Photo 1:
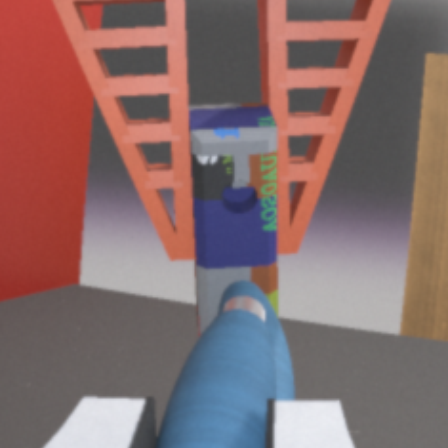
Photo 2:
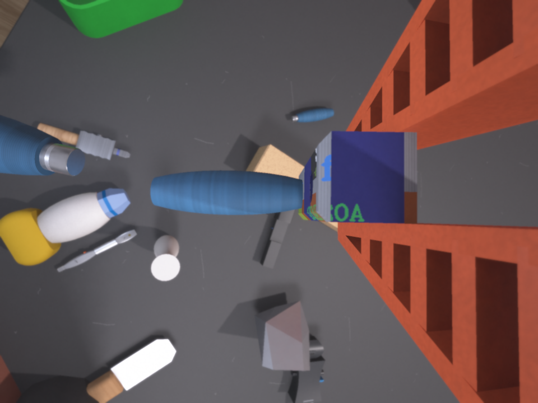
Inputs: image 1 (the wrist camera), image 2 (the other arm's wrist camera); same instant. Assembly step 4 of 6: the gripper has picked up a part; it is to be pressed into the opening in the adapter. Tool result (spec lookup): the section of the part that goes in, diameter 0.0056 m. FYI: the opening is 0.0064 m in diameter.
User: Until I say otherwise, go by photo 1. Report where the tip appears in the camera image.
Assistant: (244, 313)
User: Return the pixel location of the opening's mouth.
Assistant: (239, 197)
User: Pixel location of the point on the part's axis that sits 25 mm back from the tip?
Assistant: (217, 431)
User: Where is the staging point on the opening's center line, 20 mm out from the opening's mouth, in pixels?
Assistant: (251, 247)
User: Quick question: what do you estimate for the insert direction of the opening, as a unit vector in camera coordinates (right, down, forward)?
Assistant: [-0.14, -0.37, 0.92]
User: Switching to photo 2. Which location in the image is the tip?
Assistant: (76, 162)
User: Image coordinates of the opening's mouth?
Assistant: (310, 186)
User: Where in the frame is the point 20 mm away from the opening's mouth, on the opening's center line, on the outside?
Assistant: (213, 185)
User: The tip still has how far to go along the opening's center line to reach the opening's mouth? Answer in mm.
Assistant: 46.4 mm
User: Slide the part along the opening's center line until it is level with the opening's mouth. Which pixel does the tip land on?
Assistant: (313, 166)
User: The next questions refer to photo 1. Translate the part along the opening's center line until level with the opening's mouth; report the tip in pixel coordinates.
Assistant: (218, 180)
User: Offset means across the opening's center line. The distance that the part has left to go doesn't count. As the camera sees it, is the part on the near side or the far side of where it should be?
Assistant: the near side
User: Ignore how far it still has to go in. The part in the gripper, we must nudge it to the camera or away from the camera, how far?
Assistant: Away from the camera, 4.2 mm.
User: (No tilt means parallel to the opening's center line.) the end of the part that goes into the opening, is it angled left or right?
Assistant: right
